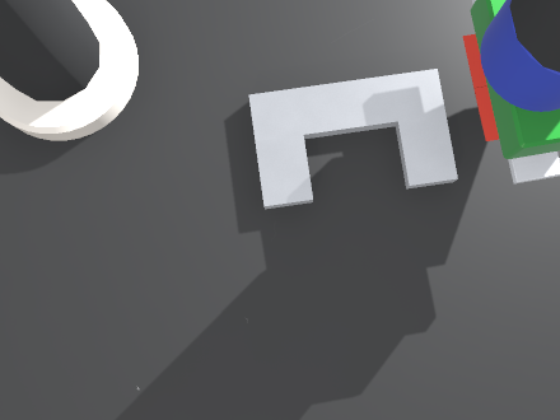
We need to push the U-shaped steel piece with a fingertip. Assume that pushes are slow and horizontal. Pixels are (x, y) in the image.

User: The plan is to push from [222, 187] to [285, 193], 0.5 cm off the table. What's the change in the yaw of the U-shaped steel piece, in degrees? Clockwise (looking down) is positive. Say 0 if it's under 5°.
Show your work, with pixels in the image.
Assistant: In the image, it goes mostly right.
The center of mass is at [350, 129].
The push's line passes below the center of mass.
Pushing right, below the center of mass, turns it counterclockwise.
Answer: -10
